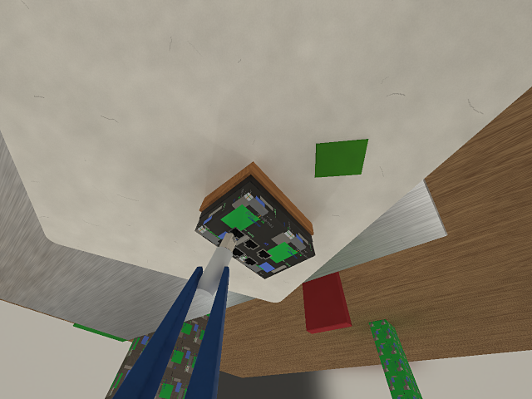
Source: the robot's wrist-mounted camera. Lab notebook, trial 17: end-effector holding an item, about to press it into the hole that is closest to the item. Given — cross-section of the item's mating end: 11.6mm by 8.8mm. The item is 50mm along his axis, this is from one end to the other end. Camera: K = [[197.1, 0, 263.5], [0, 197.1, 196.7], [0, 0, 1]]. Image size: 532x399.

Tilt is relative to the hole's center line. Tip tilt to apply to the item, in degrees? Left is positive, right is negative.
+14°
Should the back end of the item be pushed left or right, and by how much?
Right, 14°
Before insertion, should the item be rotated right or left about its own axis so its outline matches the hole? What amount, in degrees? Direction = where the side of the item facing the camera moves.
left, 28 degrees
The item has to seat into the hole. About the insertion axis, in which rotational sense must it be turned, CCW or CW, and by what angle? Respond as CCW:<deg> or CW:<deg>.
CCW:28
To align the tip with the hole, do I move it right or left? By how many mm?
right, 4.2 mm
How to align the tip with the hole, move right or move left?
right
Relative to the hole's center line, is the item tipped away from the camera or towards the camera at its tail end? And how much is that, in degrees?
away, 10 degrees
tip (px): (231, 237)
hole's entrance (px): (237, 233)
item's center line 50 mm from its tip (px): (204, 292)
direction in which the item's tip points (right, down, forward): [0.28, -0.65, 0.71]
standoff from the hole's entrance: 4.6 mm
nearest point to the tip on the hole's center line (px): (236, 237)
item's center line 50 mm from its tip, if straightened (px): (221, 291)
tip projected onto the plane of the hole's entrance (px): (232, 233)
